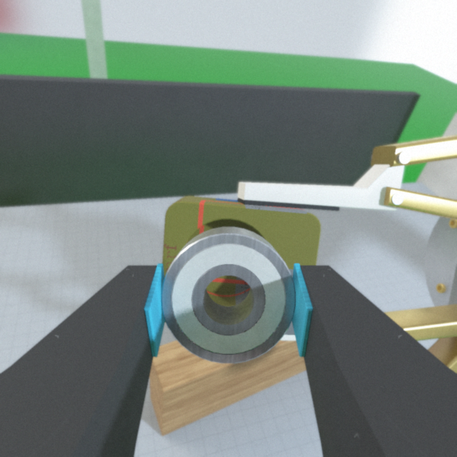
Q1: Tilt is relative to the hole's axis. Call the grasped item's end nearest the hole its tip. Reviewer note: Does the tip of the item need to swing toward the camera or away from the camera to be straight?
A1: The tip needs to swing 3° toward the camera.
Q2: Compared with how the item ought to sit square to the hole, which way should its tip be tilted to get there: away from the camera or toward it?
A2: Toward it
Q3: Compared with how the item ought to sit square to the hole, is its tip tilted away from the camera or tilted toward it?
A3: Away from the camera
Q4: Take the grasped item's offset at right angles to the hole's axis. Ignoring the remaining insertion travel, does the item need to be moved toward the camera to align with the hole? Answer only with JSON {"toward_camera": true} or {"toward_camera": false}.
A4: {"toward_camera": false}
